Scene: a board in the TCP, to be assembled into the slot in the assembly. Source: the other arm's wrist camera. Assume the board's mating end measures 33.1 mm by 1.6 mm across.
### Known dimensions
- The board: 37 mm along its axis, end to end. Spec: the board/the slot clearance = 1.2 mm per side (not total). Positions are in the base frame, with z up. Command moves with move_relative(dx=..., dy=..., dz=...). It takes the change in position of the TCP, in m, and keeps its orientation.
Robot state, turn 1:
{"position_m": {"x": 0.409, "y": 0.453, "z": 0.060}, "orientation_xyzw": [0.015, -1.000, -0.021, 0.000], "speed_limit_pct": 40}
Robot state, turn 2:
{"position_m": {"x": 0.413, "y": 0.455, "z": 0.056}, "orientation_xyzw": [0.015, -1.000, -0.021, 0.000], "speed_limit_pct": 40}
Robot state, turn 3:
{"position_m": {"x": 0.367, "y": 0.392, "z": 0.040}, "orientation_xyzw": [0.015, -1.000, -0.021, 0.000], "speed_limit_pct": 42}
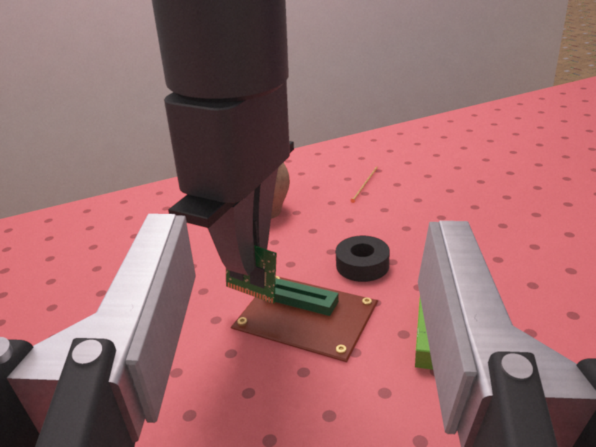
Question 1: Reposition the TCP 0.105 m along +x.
move_relative(dx=0.105, dy=0.000, dz=0.000)

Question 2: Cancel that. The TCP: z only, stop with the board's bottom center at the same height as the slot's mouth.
move_relative(dx=0.000, dy=0.000, dz=-0.008)

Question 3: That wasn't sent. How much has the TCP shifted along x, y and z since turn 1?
{"x": -0.042, "y": -0.061, "z": -0.020}
